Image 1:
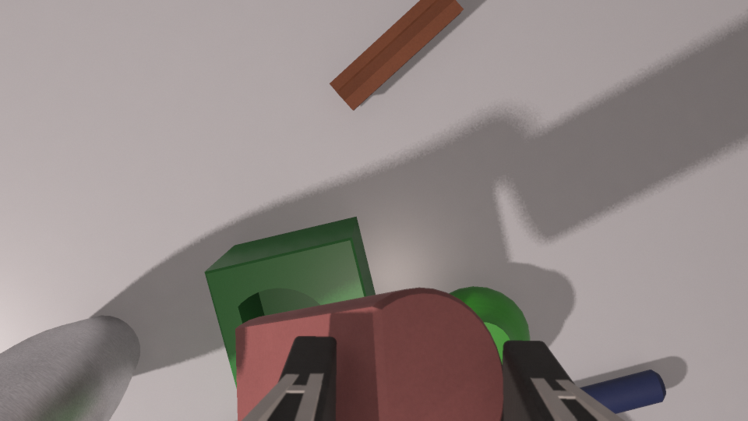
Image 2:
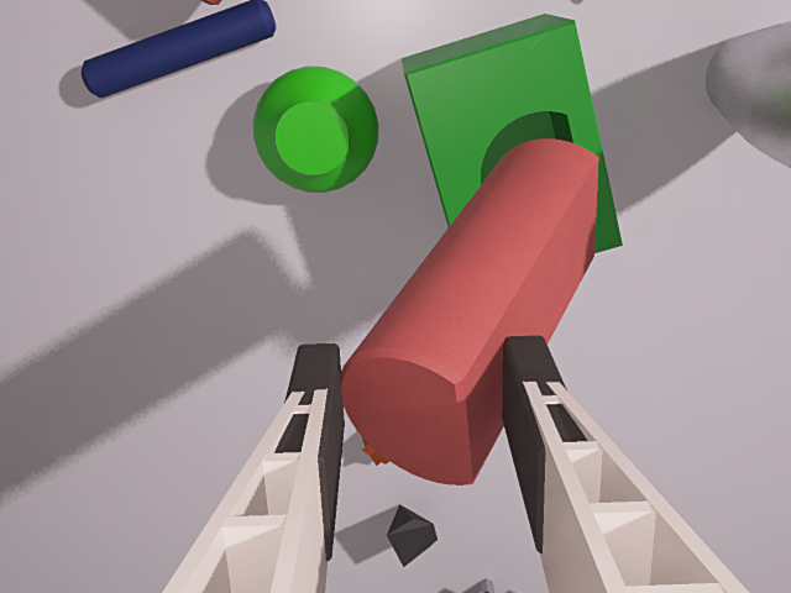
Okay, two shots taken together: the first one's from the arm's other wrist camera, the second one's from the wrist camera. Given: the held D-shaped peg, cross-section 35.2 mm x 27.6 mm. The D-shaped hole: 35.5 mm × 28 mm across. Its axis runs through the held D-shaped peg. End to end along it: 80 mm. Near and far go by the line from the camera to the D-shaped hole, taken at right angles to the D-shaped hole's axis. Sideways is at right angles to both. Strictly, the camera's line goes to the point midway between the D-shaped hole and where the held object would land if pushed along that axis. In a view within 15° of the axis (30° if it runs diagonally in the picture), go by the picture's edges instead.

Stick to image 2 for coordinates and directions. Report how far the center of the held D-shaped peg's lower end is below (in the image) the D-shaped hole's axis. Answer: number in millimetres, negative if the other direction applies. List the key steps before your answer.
Tip at [558, 199], D-shaped hole at [543, 174]
Gap along the axis ≈ 30.6 mm
Pushed straight in, it lands at [537, 173]
Its miss has a component of 1.6 px toward the top of the picture
Scale that way ≈ 3.49 px/mm
Offset = 1.6 / 3.49 = 0.5 mm
=> -0.5

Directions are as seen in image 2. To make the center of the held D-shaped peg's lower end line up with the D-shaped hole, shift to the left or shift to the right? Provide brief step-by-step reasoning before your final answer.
Tip at [558, 199], D-shaped hole at [543, 174]
Gap along the axis ≈ 30.6 mm
Pushed straight in, it lands at [537, 173]
Its miss has a component of 5.5 px to the left
Scale that way ≈ 3.53 px/mm
Offset = 5.5 / 3.53 = 1.6 mm
=> right

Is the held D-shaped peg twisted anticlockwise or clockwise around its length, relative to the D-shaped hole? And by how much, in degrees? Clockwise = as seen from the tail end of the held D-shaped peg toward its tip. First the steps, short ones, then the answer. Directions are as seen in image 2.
Across its tip, its midline runs from [510, 191] to [608, 208]
Matched to the D-shaped hole, that would run from [512, 202] to [607, 197]
So it's rolled about 15° clockwise
=> clockwise, 15°

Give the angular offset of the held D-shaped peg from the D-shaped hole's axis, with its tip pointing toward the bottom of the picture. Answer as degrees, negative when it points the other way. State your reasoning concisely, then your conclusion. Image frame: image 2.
Tip at [558, 199]
50 mm back along its center line: [479, 325]
If it were straight, that would be at [607, 263]
The difference has a component of 77.2 px toward the bottom of the picture
At about 4.65 px/mm, that's 77.2 / 4.65 = 16.6 mm
Its tail end leans asin(16.6 / 50) = 19° that way, so its tip points toward the top of the picture
=> -19

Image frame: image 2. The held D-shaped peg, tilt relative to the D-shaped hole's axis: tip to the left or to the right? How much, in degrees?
right, 28°

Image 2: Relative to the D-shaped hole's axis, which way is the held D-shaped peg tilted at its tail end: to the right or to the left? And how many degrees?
left, 28°

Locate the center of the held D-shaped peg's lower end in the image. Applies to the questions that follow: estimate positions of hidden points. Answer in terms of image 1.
[270, 380]

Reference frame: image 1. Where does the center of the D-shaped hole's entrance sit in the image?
[280, 342]

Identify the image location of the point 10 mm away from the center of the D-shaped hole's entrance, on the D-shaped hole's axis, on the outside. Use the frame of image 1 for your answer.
[276, 353]

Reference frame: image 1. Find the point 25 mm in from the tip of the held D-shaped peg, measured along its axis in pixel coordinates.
[307, 381]

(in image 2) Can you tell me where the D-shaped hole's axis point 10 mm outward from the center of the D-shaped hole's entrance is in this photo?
[549, 182]

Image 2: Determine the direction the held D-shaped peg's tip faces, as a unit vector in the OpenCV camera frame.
[0.46, -0.60, 0.65]

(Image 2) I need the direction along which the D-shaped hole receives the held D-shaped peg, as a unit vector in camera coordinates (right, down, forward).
[-0.01, -0.36, 0.93]

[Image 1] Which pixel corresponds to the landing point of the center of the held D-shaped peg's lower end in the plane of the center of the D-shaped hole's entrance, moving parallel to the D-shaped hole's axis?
[285, 344]
